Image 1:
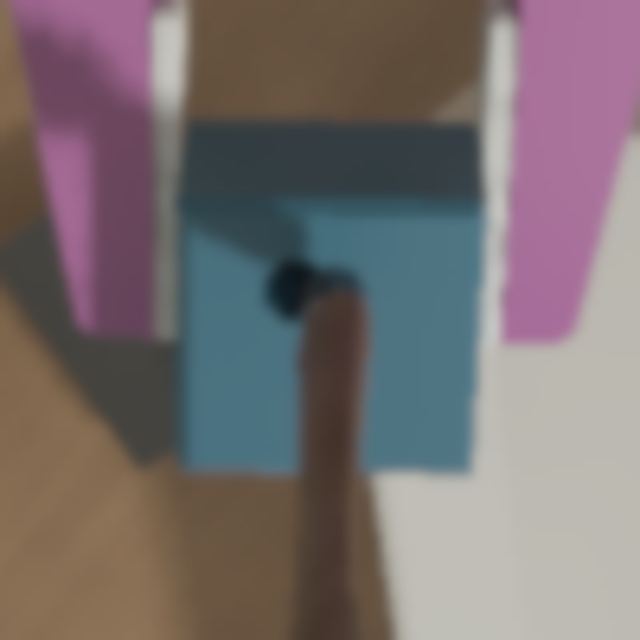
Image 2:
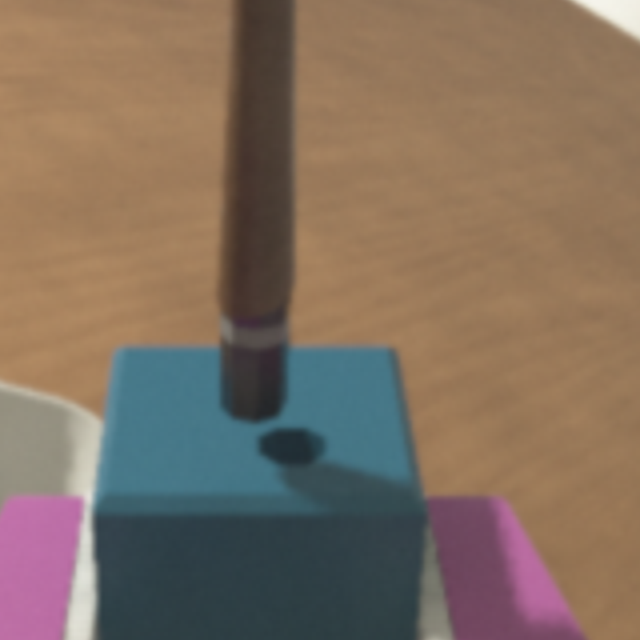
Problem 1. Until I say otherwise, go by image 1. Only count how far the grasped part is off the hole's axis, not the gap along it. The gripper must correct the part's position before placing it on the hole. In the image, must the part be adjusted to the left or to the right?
To the left
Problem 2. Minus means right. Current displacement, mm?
-2.9 mm
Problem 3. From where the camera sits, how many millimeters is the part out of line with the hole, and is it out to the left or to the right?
2.9 mm, to the right
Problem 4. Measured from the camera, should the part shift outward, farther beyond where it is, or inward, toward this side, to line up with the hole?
Outward
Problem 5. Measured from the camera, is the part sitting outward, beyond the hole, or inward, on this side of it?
Inward
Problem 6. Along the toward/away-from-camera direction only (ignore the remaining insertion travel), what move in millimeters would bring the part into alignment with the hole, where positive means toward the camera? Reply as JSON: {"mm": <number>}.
{"mm": -1.9}
